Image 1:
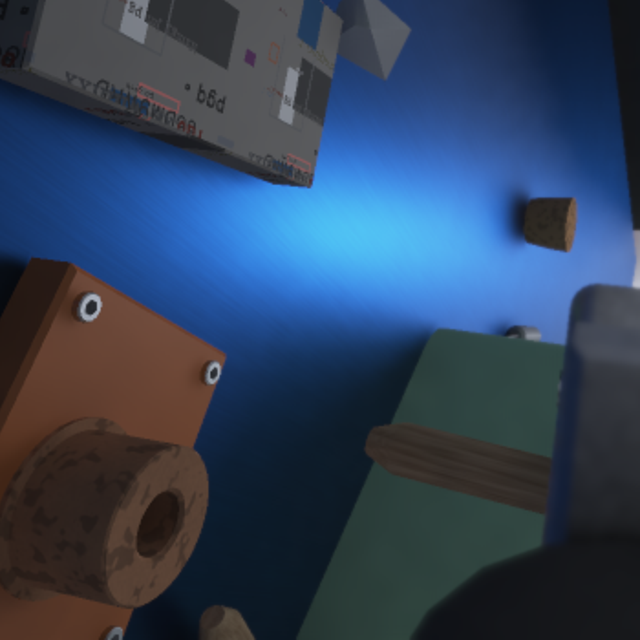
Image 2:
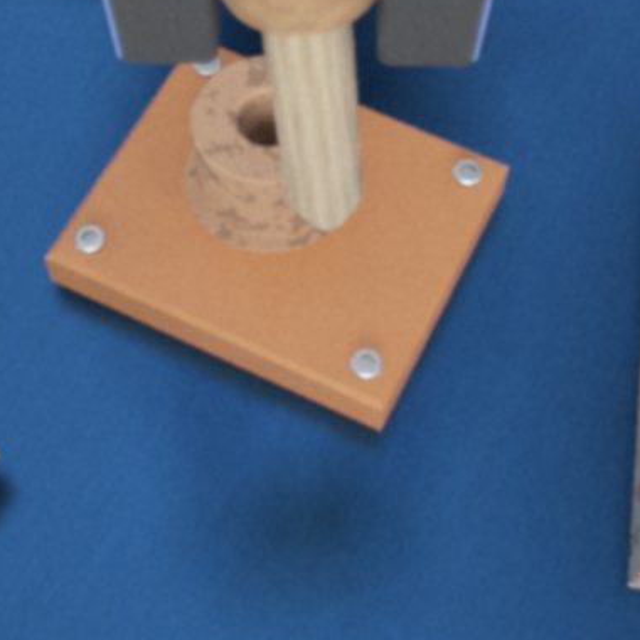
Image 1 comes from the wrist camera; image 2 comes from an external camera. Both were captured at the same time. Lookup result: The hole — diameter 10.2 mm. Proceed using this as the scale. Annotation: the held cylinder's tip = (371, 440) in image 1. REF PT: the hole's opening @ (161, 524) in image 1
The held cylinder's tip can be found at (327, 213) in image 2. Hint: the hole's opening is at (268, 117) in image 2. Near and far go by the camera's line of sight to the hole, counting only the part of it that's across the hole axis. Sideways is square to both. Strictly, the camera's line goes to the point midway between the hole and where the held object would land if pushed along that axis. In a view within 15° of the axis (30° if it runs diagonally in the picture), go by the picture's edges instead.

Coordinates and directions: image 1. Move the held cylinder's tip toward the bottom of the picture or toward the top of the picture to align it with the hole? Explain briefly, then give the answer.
Leading end at (371, 440), hole at (161, 524)
Gap along the axis ≈ 21.7 mm
Pushed straight in, it lands at (271, 423)
Its miss has a component of 120.1 px toward the top of the picture
Scale that way ≈ 5.99 px/mm
Offset = 120.1 / 5.99 = 20.1 mm
Final answer: Down

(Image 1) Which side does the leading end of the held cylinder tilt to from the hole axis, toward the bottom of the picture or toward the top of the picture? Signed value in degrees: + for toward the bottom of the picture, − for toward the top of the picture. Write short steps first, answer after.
Leading end at (371, 440)
30 mm back along its center line: (518, 478)
If it were straight, that would be at (520, 466)
The difference has a component of 11.5 px toward the bottom of the picture
At about 5.66 px/mm, that's 11.5 / 5.66 = 2.0 mm
Its tail end leans asin(2.0 / 30) = 4° that way, so its leading end points toward the top of the picture
Final answer: -4

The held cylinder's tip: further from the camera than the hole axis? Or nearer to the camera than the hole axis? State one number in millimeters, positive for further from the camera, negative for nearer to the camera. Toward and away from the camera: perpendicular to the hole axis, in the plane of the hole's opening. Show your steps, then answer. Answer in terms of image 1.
Image 1: leading end at (371, 440), hole at (161, 524)
Image 2: leading end at (327, 213), hole at (268, 117)
Let g be the gap along the axis, d the offset away from image 1's camera, and s the offset downward in image 1
s ≈ -20.0 mm
In image 1 it looks 30.9 mm out along the axis: 0.84 g + 0.54 d + 0.04 s = 30.9
In image 2 it looks -13.1 mm out along the axis: 0.58 g - 0.74 d + 0.35 s = -13.1
Solving: g = 21.6 mm, d = 25.1 mm
Final answer: 25.1

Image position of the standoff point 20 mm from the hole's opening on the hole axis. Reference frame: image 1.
(272, 548)

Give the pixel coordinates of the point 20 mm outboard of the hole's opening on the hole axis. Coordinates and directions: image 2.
(266, 37)

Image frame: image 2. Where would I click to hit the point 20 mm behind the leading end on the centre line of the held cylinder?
(318, 128)

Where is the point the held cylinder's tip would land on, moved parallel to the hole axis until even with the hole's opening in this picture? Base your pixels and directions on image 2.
(324, 289)
